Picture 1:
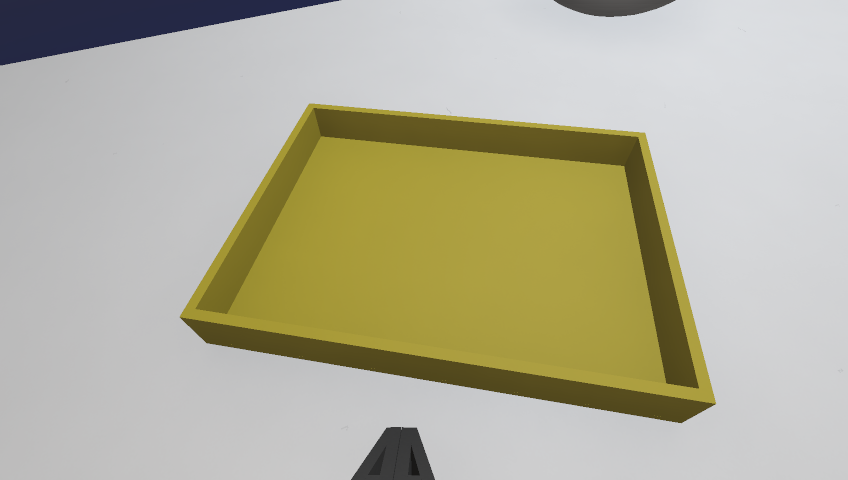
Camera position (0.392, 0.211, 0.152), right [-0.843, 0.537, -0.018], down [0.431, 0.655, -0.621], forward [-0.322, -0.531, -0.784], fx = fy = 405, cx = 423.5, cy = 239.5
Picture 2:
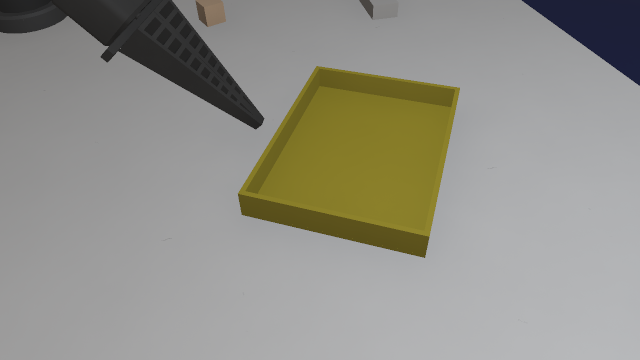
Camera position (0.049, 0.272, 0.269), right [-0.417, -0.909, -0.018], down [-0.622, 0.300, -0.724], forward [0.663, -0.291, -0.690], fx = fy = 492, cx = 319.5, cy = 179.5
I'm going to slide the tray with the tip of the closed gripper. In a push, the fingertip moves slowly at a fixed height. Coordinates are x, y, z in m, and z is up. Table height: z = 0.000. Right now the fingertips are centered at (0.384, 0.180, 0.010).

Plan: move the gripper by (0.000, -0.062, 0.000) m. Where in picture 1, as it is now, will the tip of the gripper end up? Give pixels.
(323, 298)

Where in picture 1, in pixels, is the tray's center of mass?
(451, 233)

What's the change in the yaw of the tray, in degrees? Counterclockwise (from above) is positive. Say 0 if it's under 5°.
-15

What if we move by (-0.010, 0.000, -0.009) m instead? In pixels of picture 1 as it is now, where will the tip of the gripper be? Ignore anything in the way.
(428, 428)

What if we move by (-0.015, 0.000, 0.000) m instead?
(441, 412)
